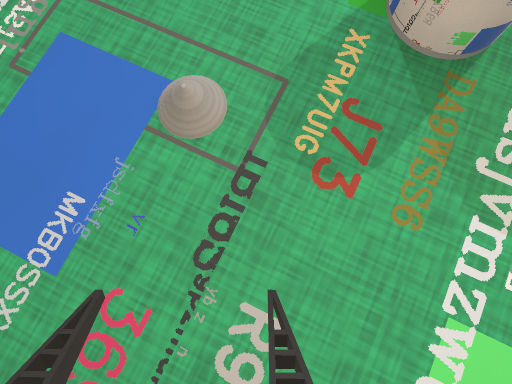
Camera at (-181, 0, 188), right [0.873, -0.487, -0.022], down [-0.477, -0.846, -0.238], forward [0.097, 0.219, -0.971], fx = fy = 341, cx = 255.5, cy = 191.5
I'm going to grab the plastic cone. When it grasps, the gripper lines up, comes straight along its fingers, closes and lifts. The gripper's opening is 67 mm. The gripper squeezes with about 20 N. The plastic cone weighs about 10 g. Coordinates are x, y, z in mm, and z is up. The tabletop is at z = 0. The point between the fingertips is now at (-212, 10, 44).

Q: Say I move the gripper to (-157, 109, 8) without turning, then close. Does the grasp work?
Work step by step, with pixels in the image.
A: Open fingertips: (151, 89) and (264, 88)
Their height above the table: 8 mm
Way in: clear.
The fingers overlap it by 16 mm from their tips.
They meet a corner or a slope.
That's too steep for friction to hold.
Answer: No.

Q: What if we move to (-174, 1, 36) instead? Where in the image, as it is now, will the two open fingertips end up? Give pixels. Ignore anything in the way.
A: (200, 266) and (354, 266)

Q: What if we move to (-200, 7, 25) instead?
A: (148, 283) and (292, 283)

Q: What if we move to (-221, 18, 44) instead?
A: (75, 287) and (238, 287)

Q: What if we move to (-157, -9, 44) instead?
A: (243, 267) and (407, 267)
